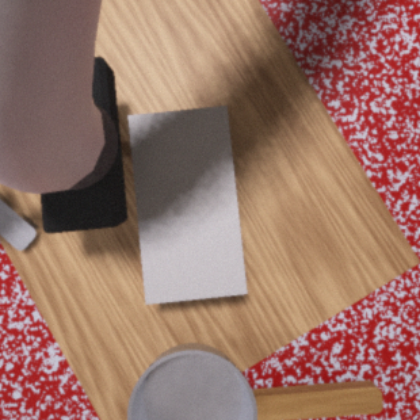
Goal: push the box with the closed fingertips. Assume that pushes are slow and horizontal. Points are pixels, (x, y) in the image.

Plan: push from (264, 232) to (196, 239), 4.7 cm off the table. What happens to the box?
It slides, and turns clockwise by about 25° (seen from above).
